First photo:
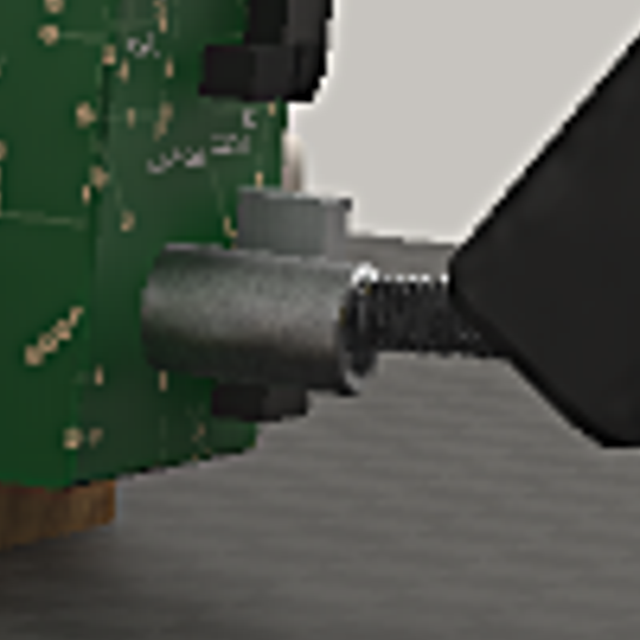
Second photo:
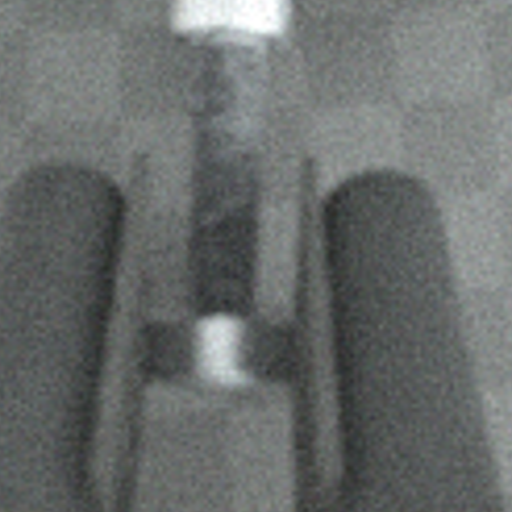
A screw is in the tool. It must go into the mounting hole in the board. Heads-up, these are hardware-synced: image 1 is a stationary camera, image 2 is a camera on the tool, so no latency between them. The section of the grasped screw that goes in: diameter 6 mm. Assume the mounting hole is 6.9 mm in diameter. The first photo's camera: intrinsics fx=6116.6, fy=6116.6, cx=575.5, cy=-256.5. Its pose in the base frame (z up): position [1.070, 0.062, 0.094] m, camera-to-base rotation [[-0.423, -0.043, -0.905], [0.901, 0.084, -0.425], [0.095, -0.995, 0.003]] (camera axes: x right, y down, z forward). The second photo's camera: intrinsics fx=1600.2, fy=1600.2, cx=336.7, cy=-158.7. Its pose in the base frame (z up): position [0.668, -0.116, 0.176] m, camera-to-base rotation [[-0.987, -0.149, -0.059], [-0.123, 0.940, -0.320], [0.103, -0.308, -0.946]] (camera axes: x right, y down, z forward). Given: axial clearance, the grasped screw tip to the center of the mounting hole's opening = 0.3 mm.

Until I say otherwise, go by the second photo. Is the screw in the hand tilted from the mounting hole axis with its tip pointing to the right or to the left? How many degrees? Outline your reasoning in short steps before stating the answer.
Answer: Tip at [230, 43]
20 mm back along its center line: [221, 309]
If it were straight, that would be at [221, 310]
The difference has a component of 0.4 px to the left
At about 13.6 px/mm, that's 0.4 / 13.6 = 0.0 mm
Its rear end leans asin(0.0 / 20) = 0° that way
Answer: 0 deg

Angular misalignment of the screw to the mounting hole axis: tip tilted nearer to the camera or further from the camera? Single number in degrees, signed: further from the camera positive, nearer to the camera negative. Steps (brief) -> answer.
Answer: If it were straight, the screw would be seen about 79° from end-on
It's seen about 76° from end-on
Its rear end leans 79 - 76 = 3° nearer to the camera, so its tip points further from the camera
Answer: 3

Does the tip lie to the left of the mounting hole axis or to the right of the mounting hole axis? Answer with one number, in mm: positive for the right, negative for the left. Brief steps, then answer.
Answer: Tip at [230, 43], mounting hole at [228, 43]
Gap along the axis ≈ 0.3 mm
Pushed straight in, it lands at [230, 39]
Its miss has a component of 2.0 px to the right
Scale that way ≈ 12.79 px/mm
Offset = 2.0 / 12.79 = 0.2 mm
Answer: 0.2

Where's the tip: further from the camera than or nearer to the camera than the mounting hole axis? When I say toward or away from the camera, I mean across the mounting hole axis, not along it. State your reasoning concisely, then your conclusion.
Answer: The second photo: tip at [230, 43], mounting hole at [228, 43]
The first photo: tip at [370, 311], mounting hole at [364, 332]
Let g be the gap along the axis, d the offset away from the second photo's camera, and s the offset to the right in the second photo
s ≈ 0.2 mm
In the second photo it looks 0.0 mm out along the axis: 0.98 g + 0.19 d = 0.0
In the first photo it looks -1.6 mm across the axis (down is positive): 0.99 d - 0.13 s = -1.6
Solving: g = 0.3 mm, d = -1.6 mm
Answer: nearer
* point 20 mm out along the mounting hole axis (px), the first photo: [620, 364]
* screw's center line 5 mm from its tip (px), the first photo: [433, 316]
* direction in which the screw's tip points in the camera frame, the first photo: [-0.95, -0.04, 0.32]
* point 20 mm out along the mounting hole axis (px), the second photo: [219, 307]
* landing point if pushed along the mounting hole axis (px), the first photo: [366, 310]
